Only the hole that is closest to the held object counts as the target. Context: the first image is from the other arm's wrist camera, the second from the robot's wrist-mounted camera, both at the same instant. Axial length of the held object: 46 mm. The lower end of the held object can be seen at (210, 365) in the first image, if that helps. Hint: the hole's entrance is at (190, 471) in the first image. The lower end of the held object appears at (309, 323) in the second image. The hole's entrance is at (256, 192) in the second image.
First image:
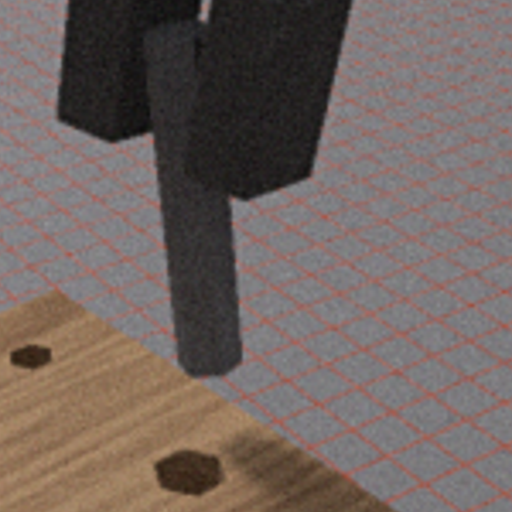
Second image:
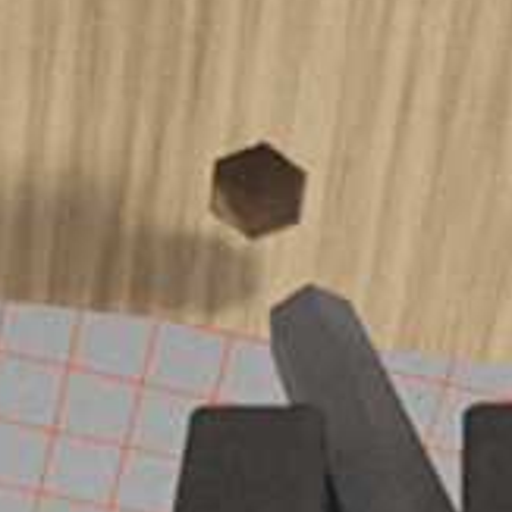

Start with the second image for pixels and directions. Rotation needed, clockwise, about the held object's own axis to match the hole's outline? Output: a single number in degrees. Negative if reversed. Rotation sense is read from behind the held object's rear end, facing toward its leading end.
10
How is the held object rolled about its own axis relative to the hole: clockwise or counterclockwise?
Counterclockwise
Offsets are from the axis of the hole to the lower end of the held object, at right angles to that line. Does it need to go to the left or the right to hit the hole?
left
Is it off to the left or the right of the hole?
right
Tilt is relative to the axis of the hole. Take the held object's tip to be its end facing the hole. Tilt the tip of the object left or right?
Right
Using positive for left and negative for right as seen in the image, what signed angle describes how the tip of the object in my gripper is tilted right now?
8°
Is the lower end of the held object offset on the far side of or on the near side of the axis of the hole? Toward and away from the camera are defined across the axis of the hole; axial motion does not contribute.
Far side
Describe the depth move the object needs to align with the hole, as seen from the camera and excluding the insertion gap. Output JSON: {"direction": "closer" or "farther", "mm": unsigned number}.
{"direction": "closer", "mm": 10.4}
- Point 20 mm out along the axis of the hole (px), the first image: (191, 351)
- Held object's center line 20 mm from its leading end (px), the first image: (198, 232)
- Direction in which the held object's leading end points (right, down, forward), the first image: [0.12, 0.81, 0.58]
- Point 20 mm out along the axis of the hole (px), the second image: (255, 262)
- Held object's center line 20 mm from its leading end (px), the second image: (349, 417)
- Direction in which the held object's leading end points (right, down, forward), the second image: [-0.19, -0.40, 0.89]
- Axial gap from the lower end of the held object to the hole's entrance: 10.3 mm
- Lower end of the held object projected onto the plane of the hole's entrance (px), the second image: (306, 284)
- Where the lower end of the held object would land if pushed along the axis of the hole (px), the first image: (209, 424)
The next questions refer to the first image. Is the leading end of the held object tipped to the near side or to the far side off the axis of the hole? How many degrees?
6° to the near side
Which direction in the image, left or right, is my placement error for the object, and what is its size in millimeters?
Right, 2.6 mm
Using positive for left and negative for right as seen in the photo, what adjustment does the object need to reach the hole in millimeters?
+2.6 mm
